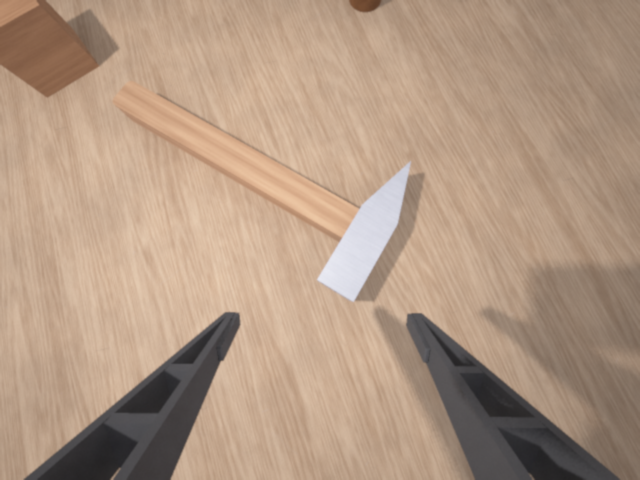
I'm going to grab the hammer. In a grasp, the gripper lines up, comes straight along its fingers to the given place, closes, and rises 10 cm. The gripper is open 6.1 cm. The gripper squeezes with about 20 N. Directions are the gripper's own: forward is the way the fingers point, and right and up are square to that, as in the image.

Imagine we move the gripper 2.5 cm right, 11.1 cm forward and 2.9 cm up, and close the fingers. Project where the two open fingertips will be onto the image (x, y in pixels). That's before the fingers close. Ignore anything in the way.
(315, 192) and (399, 192)

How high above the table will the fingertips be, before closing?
2.8 cm

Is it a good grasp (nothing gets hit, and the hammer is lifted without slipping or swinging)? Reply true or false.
false
